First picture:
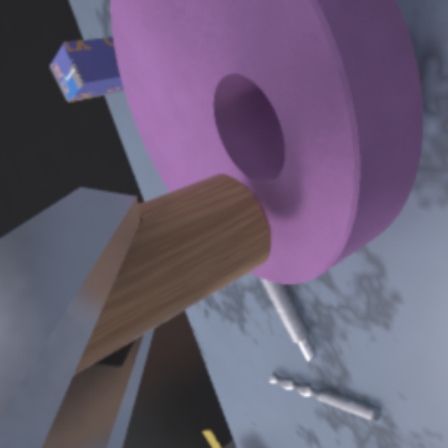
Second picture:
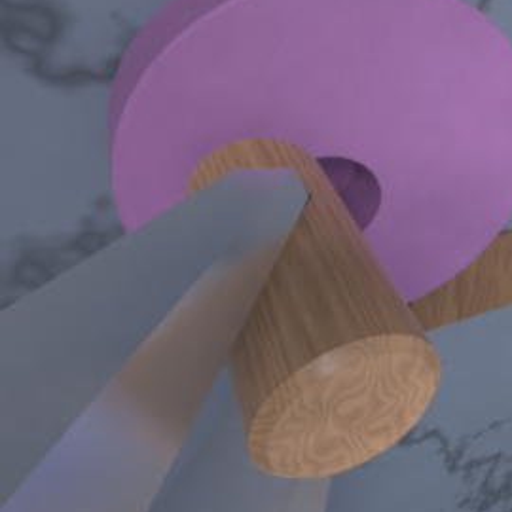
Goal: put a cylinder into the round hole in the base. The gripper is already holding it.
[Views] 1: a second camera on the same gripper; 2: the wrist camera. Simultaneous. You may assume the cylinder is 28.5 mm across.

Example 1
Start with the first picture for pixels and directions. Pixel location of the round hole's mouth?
[247, 131]
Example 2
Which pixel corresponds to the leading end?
[243, 218]
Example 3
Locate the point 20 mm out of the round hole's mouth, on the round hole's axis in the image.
[182, 151]
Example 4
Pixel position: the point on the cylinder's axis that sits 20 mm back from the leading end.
[178, 249]
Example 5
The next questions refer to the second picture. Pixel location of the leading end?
[258, 186]
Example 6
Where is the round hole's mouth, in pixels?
[325, 205]
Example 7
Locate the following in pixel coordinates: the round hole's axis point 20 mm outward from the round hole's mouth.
[347, 242]
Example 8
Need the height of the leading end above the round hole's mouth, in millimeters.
10
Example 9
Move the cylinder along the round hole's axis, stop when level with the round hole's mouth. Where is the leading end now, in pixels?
[250, 167]
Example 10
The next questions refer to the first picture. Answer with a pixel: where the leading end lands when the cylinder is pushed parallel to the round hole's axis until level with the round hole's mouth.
[271, 205]
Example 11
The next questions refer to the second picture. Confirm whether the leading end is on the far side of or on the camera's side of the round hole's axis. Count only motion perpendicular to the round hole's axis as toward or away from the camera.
camera's side
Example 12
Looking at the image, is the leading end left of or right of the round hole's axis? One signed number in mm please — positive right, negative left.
-12
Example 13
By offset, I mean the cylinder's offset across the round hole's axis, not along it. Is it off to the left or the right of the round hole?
left
